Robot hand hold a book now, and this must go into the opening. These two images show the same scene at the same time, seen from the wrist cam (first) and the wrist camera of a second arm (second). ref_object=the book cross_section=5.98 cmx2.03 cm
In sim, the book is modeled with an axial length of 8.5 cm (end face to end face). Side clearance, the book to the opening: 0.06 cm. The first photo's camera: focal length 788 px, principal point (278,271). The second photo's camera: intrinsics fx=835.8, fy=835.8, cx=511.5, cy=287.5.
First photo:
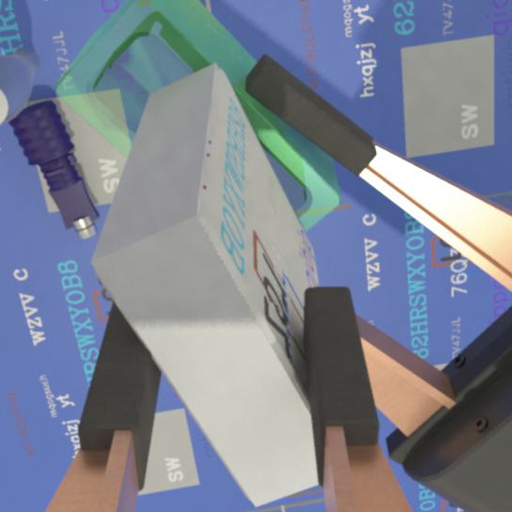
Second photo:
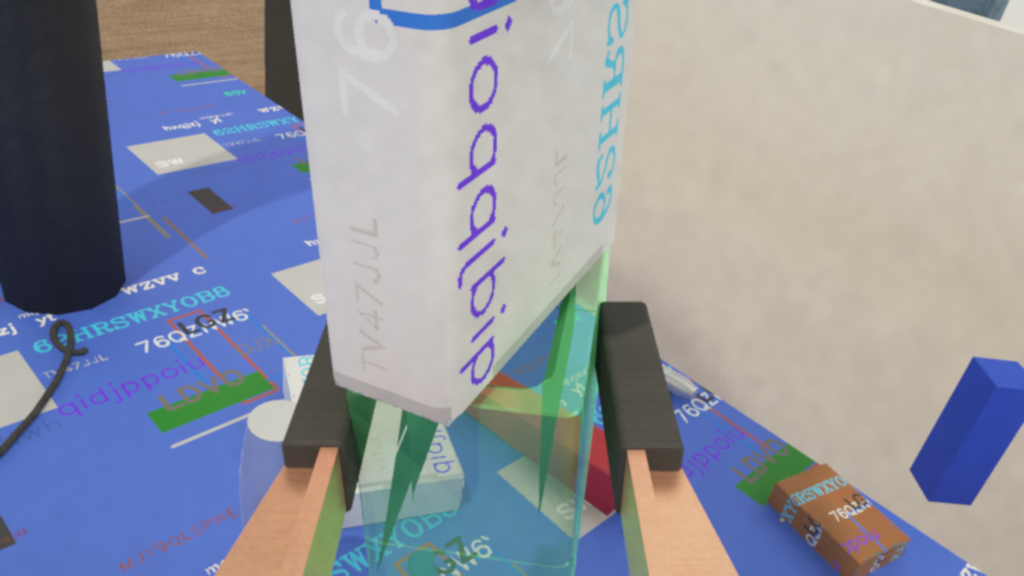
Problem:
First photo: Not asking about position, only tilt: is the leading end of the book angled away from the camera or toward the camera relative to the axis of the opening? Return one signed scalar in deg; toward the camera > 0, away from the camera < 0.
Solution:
-1

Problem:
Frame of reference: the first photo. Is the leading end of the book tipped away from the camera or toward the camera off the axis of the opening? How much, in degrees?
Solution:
1° away

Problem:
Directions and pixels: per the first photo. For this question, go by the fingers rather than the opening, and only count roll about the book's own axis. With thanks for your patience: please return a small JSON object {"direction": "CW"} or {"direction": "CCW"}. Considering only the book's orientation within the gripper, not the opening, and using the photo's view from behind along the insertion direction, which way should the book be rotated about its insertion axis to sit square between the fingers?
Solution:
{"direction": "CW"}

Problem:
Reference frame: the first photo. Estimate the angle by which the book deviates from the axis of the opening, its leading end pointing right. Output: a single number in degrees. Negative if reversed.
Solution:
-1

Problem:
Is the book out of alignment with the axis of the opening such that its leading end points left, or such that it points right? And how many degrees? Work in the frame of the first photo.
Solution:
1° left

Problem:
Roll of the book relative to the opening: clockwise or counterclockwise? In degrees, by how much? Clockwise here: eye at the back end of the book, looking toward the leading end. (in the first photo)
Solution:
18° clockwise

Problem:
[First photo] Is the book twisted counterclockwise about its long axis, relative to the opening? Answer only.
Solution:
No

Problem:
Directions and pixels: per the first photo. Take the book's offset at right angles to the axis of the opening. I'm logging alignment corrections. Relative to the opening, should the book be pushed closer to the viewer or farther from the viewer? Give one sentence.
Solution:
It should be pushed closer to the viewer.

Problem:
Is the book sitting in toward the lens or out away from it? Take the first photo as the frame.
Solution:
out
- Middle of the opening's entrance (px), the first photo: (203,147)
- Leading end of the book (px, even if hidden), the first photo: (236,180)
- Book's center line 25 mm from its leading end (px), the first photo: (235,222)
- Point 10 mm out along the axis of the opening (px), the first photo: (201,162)
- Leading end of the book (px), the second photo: (492,303)
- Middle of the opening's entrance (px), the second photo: (504,271)
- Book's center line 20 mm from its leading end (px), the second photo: (493,190)
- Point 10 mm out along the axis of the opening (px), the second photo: (504,219)
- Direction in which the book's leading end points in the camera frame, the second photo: [-0.02, 0.85, 0.53]
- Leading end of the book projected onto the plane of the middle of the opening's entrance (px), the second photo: (492,308)
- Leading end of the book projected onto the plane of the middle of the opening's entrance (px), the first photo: (236,178)

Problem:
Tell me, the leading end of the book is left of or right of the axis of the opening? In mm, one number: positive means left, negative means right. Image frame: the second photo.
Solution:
2

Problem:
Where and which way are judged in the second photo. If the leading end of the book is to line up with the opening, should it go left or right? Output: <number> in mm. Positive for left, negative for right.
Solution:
-2

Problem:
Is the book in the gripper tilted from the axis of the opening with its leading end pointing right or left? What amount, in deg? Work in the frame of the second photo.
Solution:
1° left
